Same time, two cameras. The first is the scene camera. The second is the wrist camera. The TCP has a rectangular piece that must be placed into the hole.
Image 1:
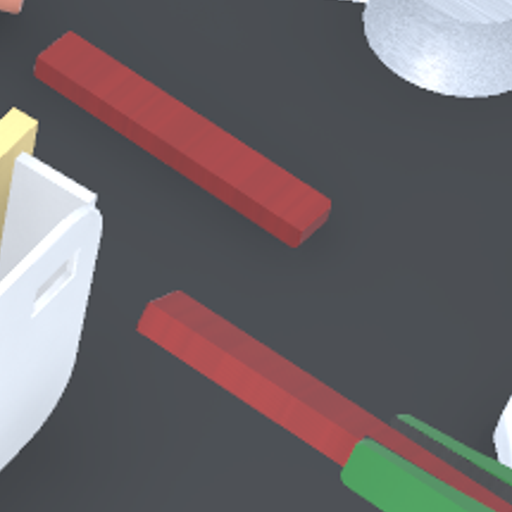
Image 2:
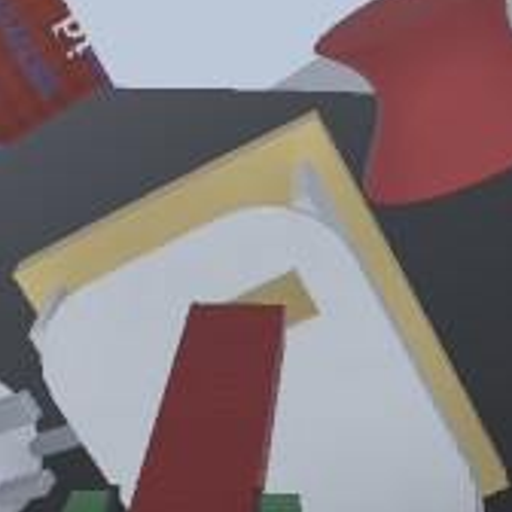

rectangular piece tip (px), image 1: [155, 308]
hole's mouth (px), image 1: [55, 283]
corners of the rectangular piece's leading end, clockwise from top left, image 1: [147, 303], [173, 291], [162, 313], [136, 324]
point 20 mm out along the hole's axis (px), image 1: [133, 331]
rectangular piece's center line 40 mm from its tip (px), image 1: [315, 413]
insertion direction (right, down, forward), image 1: [-0.76, -0.51, 0.41]
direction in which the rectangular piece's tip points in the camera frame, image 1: [-0.73, -0.53, 0.44]
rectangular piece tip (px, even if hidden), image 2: [238, 323]
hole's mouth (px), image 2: [266, 313]
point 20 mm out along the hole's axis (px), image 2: [261, 367]
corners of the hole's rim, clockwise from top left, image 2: [212, 310], [294, 270], [320, 315], [238, 354]
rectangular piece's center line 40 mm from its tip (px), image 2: [206, 469]
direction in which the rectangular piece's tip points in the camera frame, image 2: [0.06, -0.45, 0.89]
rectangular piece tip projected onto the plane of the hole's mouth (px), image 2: [246, 264]
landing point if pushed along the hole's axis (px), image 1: [64, 252]

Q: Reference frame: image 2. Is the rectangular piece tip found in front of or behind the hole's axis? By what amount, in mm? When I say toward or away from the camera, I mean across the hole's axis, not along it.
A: in front, 8 mm

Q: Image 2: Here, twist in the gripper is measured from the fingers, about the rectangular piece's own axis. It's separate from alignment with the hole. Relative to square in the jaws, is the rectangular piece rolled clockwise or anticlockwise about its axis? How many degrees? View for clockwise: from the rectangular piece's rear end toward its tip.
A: 0°

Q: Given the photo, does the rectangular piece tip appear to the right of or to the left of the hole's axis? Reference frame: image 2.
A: left

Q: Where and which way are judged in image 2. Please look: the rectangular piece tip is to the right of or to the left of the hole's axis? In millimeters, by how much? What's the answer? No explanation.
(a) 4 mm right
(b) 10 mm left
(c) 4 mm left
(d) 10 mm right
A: c

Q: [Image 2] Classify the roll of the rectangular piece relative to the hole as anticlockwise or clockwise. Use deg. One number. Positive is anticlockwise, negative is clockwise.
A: -28

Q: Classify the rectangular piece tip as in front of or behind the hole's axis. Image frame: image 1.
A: in front

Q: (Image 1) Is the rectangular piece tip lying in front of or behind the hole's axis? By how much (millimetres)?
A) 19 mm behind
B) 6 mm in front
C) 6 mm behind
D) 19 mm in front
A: B

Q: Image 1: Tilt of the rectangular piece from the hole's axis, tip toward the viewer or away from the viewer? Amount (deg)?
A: away, 2°

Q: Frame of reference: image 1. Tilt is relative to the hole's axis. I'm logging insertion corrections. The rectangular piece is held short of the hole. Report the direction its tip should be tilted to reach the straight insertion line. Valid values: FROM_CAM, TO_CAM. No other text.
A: TO_CAM
